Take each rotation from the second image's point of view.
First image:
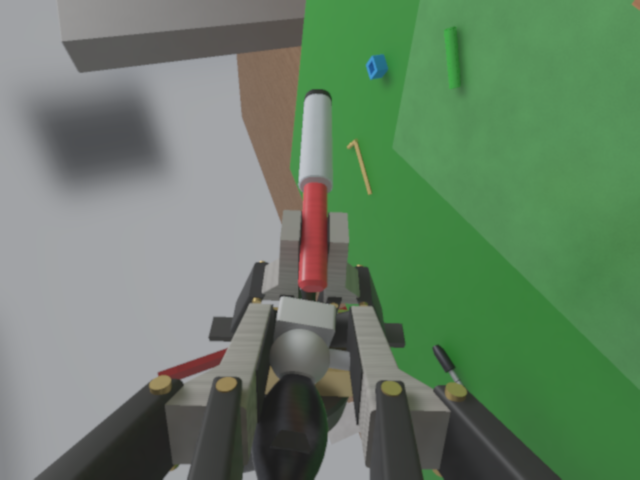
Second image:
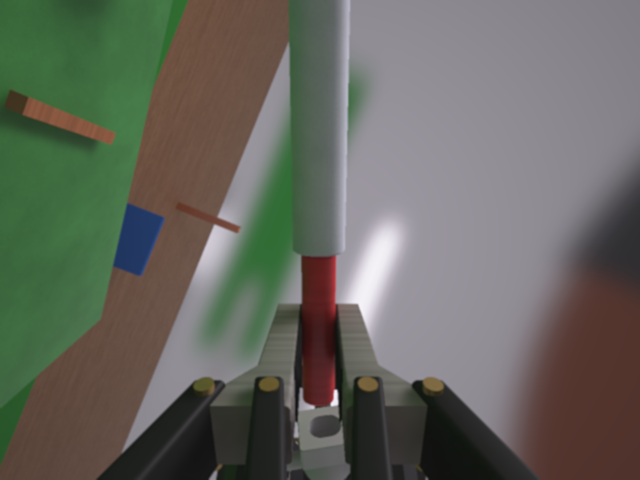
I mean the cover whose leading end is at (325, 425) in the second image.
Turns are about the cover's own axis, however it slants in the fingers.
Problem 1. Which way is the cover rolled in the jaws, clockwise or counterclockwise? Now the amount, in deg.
counterclockwise, 8 degrees
